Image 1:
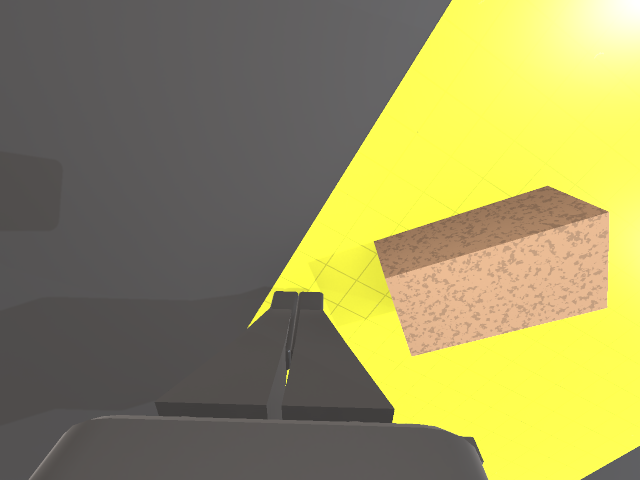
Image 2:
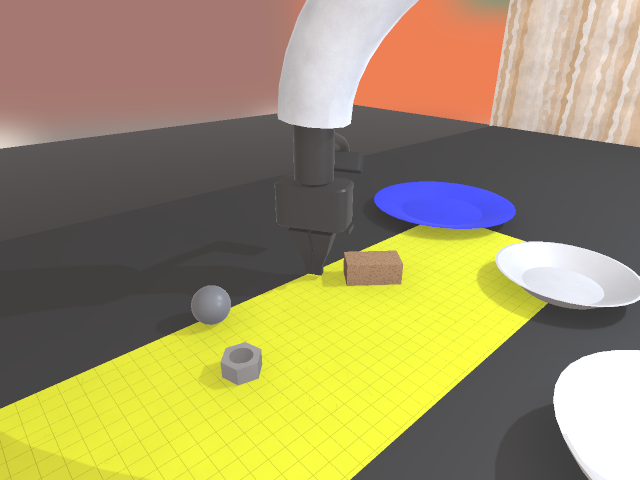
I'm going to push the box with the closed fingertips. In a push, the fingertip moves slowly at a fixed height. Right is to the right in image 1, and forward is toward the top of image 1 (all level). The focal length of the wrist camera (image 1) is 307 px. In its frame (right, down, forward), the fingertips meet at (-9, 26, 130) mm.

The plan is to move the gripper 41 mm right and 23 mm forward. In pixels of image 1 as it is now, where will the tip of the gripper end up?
(402, 252)

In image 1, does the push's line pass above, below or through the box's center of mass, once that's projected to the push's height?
Above it

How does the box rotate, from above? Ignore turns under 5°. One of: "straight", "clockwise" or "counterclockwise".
clockwise
